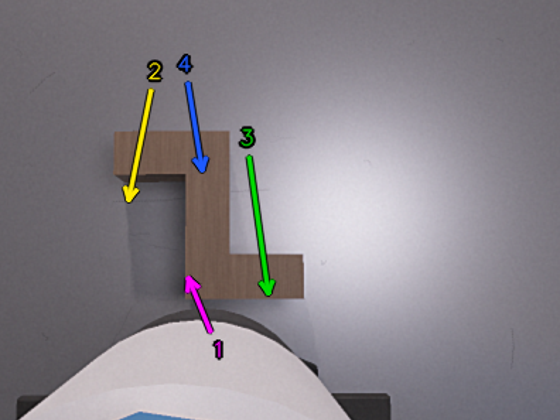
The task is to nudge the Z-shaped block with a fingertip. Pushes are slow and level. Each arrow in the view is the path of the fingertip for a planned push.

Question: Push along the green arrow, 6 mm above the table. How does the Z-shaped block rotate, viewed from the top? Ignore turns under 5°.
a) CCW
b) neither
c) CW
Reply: c
